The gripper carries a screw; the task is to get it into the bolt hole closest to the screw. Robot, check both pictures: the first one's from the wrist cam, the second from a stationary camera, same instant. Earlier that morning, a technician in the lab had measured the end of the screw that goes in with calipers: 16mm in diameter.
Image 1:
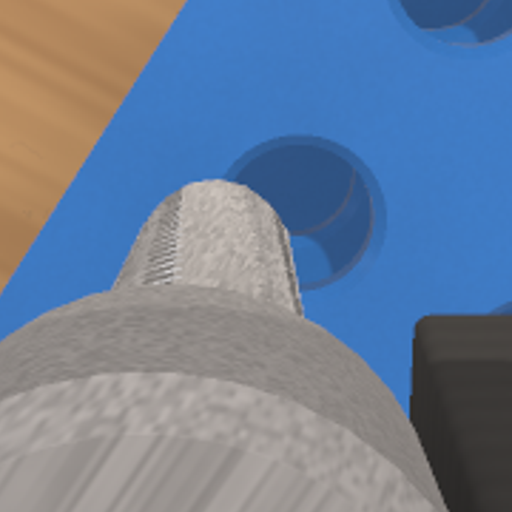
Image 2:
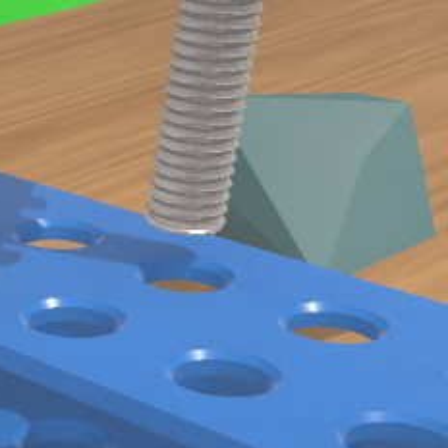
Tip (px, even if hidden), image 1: [214, 253]
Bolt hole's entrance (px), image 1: [298, 221]
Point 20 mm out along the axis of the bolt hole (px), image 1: [306, 272]
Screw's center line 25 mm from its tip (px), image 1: [205, 315]
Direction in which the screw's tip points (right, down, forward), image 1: [-0.01, -0.18, 0.98]
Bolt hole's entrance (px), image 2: [184, 274]
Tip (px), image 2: [183, 223]
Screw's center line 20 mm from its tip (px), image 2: [200, 123]
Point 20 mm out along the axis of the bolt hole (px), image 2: [195, 174]
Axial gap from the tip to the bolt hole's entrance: 7.4 mm
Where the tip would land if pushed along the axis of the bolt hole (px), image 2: [179, 258]
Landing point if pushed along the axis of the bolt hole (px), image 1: [217, 235]

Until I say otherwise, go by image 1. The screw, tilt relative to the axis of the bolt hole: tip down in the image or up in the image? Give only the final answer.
Down

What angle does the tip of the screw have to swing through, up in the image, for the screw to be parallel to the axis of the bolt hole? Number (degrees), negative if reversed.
3

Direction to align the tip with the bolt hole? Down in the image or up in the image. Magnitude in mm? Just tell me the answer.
1.6 mm up

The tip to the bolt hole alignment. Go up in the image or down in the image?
Up

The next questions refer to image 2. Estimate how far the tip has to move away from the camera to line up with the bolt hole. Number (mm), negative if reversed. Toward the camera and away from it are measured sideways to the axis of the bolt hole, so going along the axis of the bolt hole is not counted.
-9.1
